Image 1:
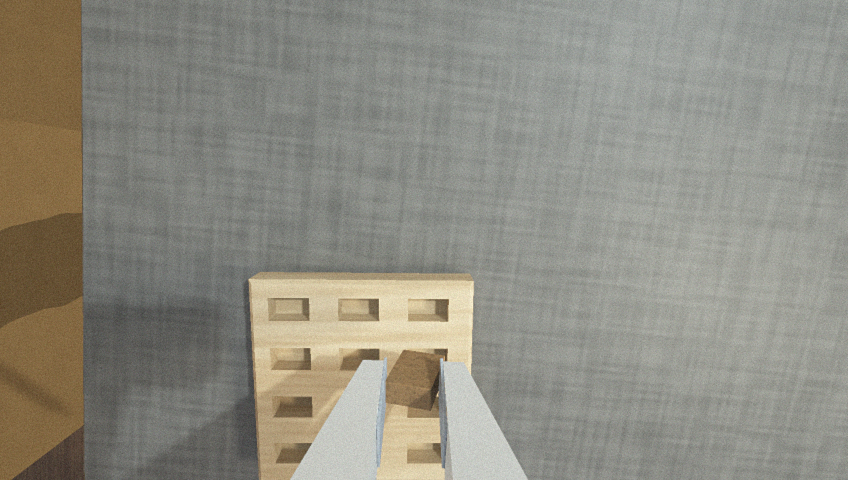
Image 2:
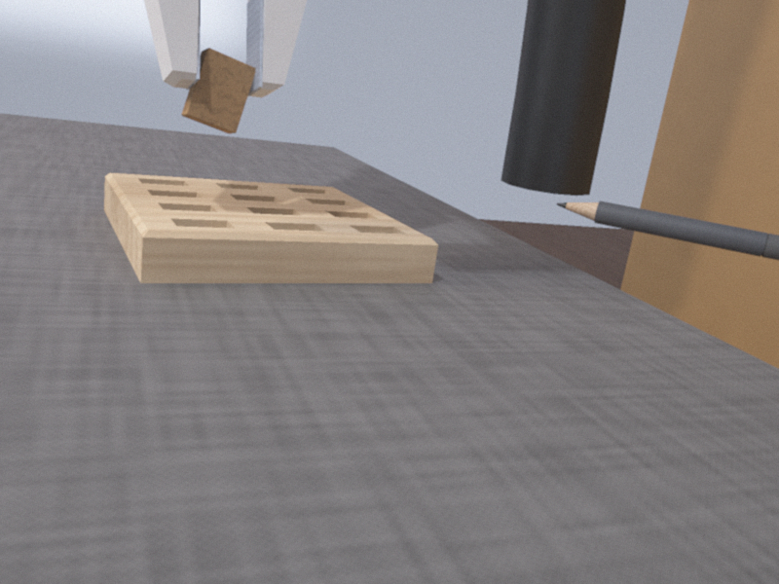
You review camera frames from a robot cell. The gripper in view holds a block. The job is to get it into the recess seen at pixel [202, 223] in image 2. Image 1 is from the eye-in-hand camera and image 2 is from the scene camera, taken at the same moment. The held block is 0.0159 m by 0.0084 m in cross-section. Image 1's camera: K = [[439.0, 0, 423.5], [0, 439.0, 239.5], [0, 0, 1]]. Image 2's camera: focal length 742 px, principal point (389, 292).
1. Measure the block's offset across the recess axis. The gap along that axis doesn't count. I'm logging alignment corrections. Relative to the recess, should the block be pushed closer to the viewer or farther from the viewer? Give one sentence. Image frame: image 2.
It should be pushed closer to the viewer.

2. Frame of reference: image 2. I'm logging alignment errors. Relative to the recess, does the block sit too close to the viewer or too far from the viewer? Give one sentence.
It sits too far from the viewer.

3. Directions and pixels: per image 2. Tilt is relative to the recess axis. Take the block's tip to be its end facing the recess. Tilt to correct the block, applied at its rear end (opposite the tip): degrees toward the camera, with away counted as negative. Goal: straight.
11°

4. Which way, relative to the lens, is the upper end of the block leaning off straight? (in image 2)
Away from the lens

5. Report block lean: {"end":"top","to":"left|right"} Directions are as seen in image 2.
{"end":"top","to":"right"}
